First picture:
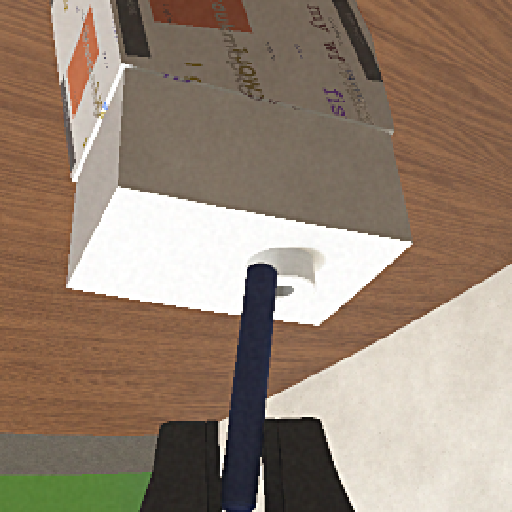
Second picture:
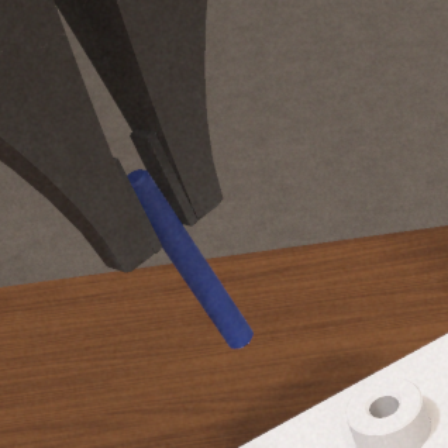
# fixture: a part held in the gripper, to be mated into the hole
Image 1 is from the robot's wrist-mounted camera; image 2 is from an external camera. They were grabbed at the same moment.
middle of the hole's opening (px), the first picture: [281, 293]
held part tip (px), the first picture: [261, 270]
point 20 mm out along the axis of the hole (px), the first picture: [288, 378]
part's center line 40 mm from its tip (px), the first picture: [239, 484]
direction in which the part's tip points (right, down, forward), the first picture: [0.14, -0.69, 0.71]
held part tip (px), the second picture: [242, 340]
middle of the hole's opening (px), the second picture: [383, 404]
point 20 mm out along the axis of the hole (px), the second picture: [356, 324]
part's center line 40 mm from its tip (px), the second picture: [144, 193]
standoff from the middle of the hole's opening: 10 mm
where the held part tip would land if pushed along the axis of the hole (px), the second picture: [257, 377]
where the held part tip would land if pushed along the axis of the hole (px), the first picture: [258, 222]
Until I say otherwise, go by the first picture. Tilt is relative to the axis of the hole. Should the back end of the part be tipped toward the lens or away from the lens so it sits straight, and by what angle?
Away from the lens, 6°
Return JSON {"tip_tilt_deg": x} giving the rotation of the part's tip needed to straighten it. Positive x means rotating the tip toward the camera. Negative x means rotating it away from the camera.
{"tip_tilt_deg": 6}
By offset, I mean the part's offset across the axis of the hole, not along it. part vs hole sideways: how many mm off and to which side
4 mm, left
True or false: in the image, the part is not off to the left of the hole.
False
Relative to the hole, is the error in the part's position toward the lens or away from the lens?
Toward the lens
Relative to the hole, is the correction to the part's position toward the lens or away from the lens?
Away from the lens
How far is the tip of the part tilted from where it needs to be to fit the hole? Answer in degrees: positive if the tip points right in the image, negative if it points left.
+8°
